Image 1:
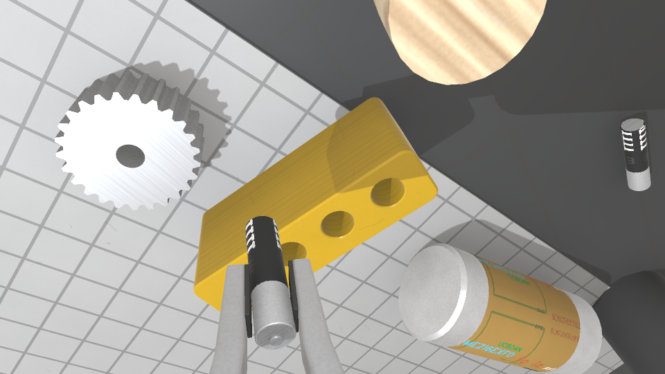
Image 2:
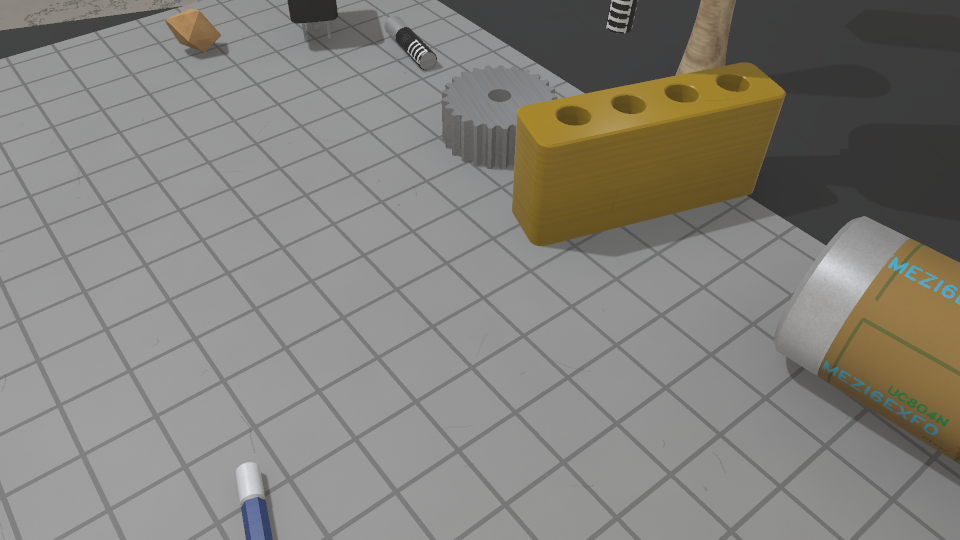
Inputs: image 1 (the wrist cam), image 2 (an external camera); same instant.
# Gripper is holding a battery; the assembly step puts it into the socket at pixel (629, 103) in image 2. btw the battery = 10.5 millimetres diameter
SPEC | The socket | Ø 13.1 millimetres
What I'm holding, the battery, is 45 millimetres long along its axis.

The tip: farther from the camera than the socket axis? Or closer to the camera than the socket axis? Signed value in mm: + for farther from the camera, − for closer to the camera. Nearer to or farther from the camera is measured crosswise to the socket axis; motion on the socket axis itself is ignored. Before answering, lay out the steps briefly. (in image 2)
Image 2: tip at (618, 27), socket at (629, 103)
Image 1: tip at (261, 227), socket at (290, 255)
Let g be the gap along the axis, d the offset away from image 2's camera, and s the offset to the right in image 2
s ≈ -8.6 mm
In image 2 it looks 28.1 mm out along the axis: 0.85 g + 0.53 d + 0.01 s = 28.1
In image 1 it looks -10.2 mm out along the axis: 0.68 g - 0.73 d = -10.2
Solving: g = 15.5 mm, d = 28.4 mm
Answer: 28.4
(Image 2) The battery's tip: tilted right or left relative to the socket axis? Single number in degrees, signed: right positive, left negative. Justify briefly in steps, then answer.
Tip at (618, 27)
10 mm back along its center line: (623, 3)
If it were straight, that would be at (622, 3)
The difference has a component of 1.4 px right
At about 2.64 px/mm, that's 1.4 / 2.64 = 0.5 mm
Its back end leans asin(0.5 / 10) = 3° that way, so its tip points left
Answer: -3
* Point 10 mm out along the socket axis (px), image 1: (292, 273)
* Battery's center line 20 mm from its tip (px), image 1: (266, 270)
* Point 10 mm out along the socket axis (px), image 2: (633, 80)
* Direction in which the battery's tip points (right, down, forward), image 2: [-0.06, 0.69, 0.72]
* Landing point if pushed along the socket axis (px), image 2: (613, 63)
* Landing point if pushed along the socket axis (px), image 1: (260, 200)
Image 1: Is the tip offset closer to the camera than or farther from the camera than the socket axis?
Closer
